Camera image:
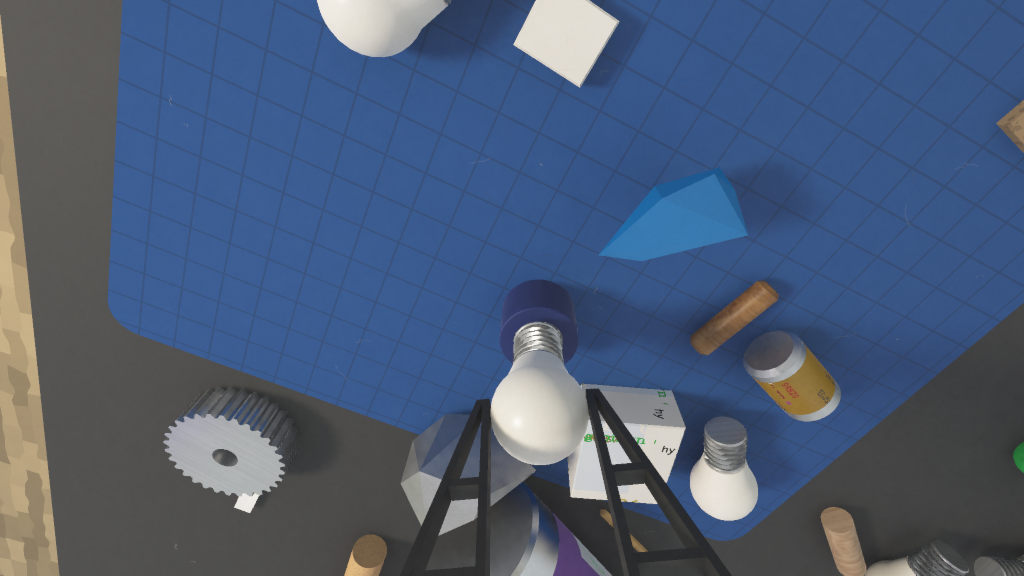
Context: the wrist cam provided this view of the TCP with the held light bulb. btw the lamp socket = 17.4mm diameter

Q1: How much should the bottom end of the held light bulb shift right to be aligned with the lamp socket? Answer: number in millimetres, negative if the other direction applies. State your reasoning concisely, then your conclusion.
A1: Leading end at (537, 339), lamp socket at (538, 341)
Gap along the axis ≈ 2.7 mm
Pushed straight in, it lands at (537, 335)
Its miss has a component of 1.3 px left
Scale that way ≈ 2.79 px/mm
Offset = 1.3 / 2.79 = 0.5 mm
Final answer: 0.5

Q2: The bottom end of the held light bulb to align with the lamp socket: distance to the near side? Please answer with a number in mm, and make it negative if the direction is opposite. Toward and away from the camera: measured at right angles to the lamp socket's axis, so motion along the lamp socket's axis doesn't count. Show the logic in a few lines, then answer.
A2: Leading end at (537, 339), lamp socket at (538, 341)
Gap along the axis ≈ 2.7 mm
Pushed straight in, it lands at (537, 335)
Its miss has a component of 6.2 px to the near side
Scale that way ≈ 2.28 px/mm
Offset = 6.2 / 2.28 = 2.7 mm
Final answer: -2.7

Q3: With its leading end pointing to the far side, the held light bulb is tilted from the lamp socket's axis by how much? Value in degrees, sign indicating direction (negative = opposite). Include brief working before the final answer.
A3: Leading end at (537, 339)
30 mm back along its center line: (539, 400)
If it were straight, that would be at (538, 398)
The difference has a component of 1.5 px to the far side
At about 2.55 px/mm, that's 1.5 / 2.55 = 0.6 mm
Its tail end leans asin(0.6 / 30) = 1° that way, so its leading end points to the near side
Final answer: -1

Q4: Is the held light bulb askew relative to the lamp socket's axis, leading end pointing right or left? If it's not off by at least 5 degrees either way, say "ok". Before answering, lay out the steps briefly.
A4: Leading end at (537, 339)
30 mm back along its center line: (539, 400)
If it were straight, that would be at (538, 398)
The difference has a component of 0.4 px right
At about 3.36 px/mm, that's 0.4 / 3.36 = 0.1 mm
Its tail end leans asin(0.1 / 30) = 0° that way
Final answer: ok
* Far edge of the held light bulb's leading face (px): (537, 357)
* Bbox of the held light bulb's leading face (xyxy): [515, 322, 559, 357]
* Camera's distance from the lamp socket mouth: 17.2 cm
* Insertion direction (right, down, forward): [0.04, -0.49, 0.87]
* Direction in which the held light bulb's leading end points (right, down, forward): [0.03, -0.50, 0.86]
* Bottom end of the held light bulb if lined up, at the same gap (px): (539, 346)
